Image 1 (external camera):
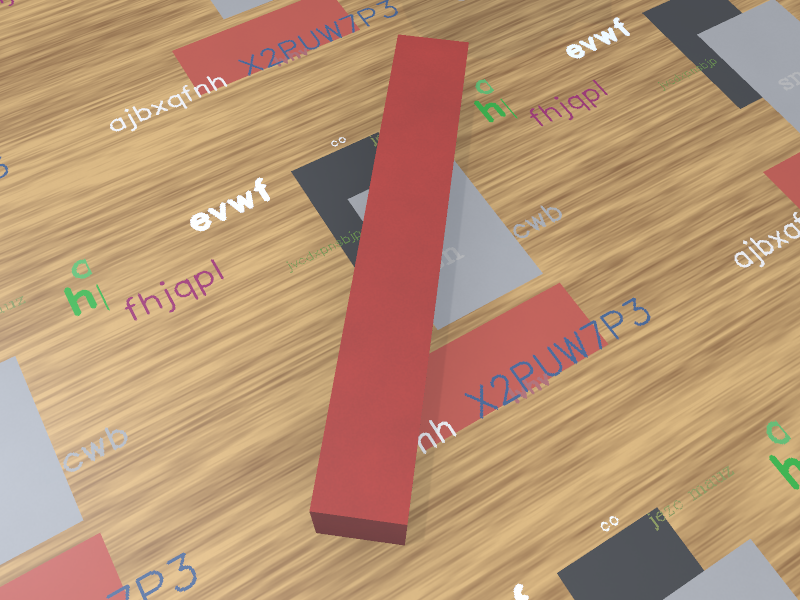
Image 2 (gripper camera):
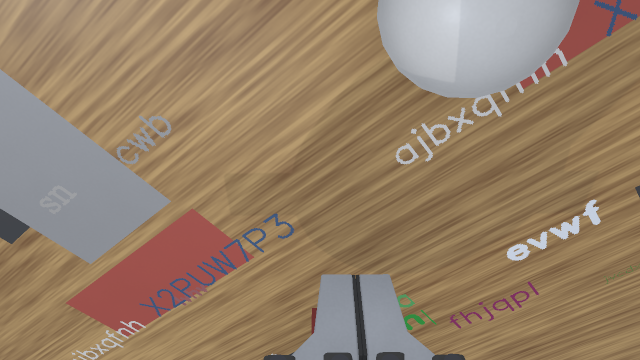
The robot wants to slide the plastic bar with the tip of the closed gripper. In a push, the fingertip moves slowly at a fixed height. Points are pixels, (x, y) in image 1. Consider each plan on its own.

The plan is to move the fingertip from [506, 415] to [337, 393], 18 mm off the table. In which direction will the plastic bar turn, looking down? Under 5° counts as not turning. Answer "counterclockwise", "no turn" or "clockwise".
clockwise

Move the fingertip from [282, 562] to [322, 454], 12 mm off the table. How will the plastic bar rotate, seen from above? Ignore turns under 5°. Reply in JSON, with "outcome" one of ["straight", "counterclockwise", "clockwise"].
{"outcome": "straight"}

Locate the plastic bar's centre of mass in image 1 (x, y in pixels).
[401, 260]
